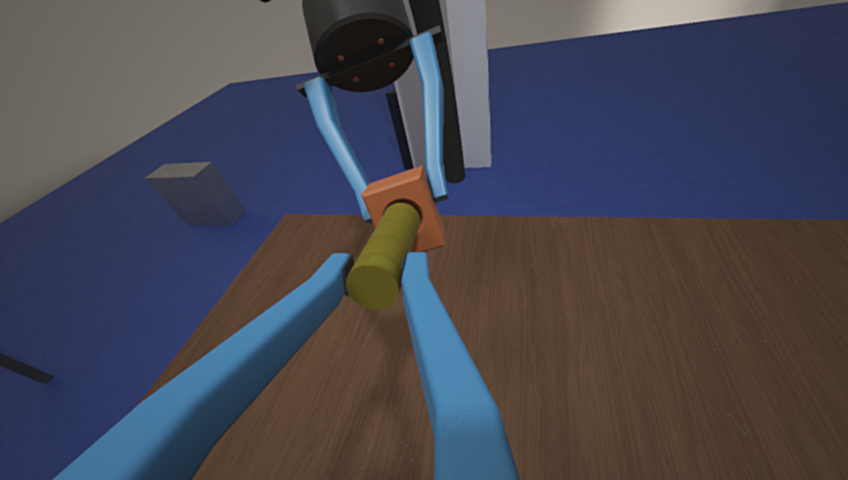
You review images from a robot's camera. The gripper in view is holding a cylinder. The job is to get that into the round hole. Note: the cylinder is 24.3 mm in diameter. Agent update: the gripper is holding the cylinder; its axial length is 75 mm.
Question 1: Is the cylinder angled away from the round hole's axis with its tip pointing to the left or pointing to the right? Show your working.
Tip at [401, 220]
50 mm back along its center line: [384, 259]
If it were straight, that would be at [391, 253]
The difference has a component of 5.0 px to the left
At about 1.95 px/mm, that's 5.0 / 1.95 = 2.6 mm
Its tail end leans asin(2.6 / 50) = 3° that way, so its tip points to the right
So: right
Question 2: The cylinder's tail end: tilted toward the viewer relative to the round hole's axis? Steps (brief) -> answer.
If it were straight, the cylinder would be seen about 21° from end-on
It's seen about 26° from end-on
Its tail end leans 26 - 21 = 5° away from the viewer, so its tip points toward the viewer
So: no
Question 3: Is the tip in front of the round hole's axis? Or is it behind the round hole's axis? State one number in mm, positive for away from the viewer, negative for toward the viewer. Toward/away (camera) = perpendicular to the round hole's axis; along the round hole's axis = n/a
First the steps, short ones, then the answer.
Tip at [401, 220], round hole at [403, 219]
Gap along the axis ≈ 9.1 mm
Pushed straight in, it lands at [403, 215]
Its miss has a component of 3.2 px toward the viewer
Scale that way ≈ 1.38 px/mm
Offset = 3.2 / 1.38 = 2.3 mm
So: -2.3
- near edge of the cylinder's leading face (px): [406, 203]
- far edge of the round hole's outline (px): [398, 235]
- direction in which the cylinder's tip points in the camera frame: [0.12, -0.46, 0.88]
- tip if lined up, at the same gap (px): [402, 223]
